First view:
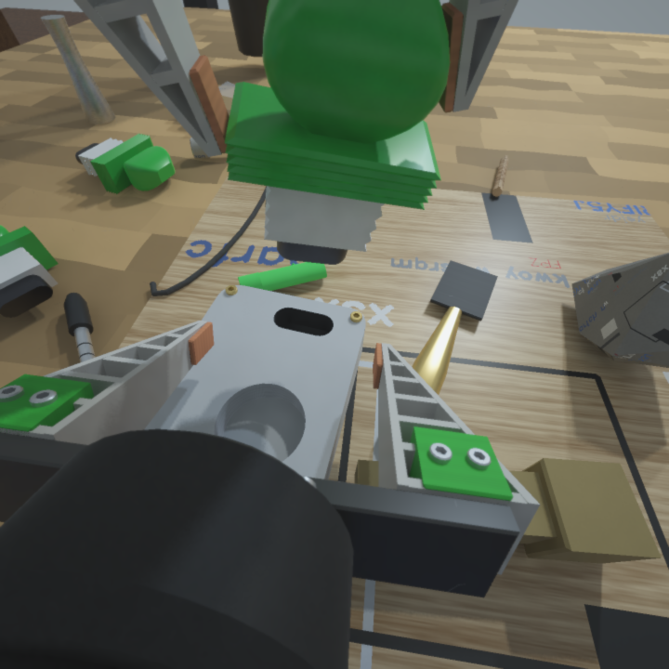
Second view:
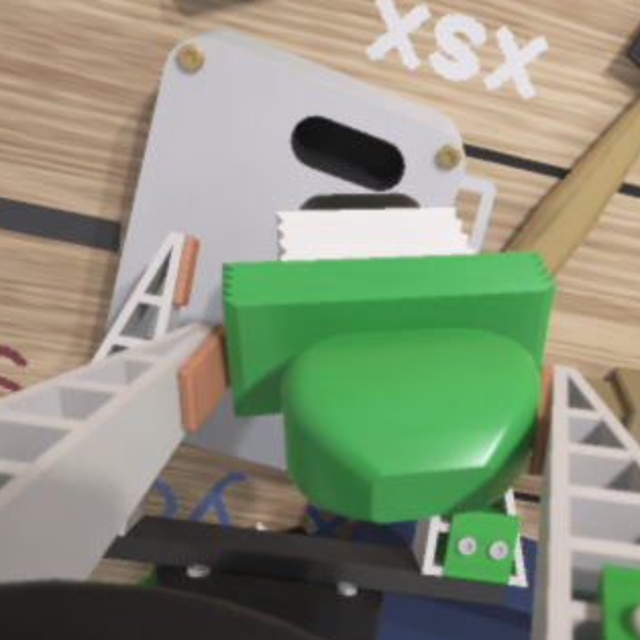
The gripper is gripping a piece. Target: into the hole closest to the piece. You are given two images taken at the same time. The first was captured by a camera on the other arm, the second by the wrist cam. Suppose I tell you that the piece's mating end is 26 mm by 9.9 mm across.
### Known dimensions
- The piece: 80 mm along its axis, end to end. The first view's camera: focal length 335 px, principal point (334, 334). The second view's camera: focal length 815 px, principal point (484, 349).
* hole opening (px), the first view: (303, 321)
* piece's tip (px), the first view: (311, 252)
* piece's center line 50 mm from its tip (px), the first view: (341, 119)
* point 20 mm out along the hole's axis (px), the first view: (300, 291)
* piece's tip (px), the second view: (359, 213)
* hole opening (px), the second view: (348, 154)
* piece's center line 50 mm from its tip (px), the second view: (397, 360)
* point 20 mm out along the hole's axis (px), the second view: (342, 175)
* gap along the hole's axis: 42.7 mm
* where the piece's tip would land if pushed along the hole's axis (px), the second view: (370, 163)
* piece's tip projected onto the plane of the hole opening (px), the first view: (314, 323)
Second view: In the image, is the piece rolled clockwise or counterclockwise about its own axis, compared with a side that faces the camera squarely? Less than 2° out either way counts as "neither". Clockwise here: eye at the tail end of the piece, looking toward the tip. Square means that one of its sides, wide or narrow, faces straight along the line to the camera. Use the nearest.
clockwise
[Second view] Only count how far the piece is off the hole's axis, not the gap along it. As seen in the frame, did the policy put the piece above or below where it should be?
Below
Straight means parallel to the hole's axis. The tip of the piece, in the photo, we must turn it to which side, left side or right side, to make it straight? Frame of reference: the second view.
right
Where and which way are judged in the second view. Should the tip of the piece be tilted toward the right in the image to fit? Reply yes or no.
yes
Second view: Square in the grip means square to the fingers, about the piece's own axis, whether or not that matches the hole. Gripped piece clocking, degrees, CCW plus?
-2°
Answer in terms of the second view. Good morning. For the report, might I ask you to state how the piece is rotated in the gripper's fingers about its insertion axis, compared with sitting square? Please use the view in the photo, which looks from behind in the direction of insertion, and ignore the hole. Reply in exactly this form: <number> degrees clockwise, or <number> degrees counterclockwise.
2 degrees clockwise
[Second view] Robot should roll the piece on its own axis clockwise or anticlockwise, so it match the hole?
clockwise
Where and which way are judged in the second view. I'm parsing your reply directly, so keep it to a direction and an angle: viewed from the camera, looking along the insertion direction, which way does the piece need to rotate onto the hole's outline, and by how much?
clockwise 18°
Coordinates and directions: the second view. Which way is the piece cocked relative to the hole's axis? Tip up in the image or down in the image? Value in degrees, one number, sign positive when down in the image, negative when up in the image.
-11
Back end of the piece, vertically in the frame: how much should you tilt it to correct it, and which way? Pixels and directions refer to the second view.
11°, up
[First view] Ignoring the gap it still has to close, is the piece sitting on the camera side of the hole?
Yes
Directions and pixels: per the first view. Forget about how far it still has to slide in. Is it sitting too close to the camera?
Yes
